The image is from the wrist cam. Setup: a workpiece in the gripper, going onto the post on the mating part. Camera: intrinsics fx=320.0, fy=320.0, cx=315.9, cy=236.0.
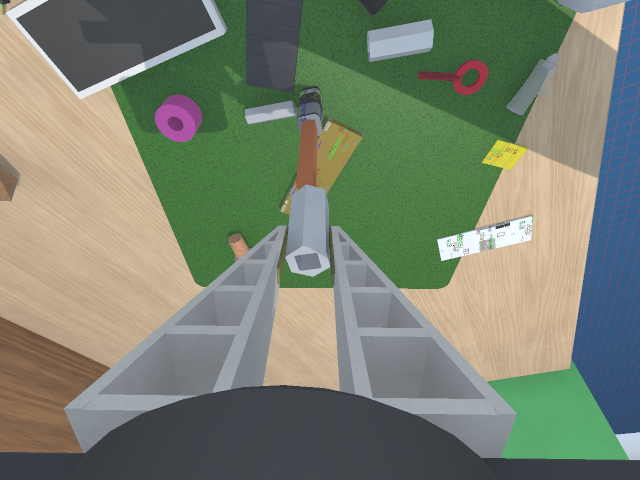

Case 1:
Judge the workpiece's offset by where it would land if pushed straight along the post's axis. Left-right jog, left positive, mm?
2.5 mm

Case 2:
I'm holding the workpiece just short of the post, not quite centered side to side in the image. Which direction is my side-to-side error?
Rightward.

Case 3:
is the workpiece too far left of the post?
no
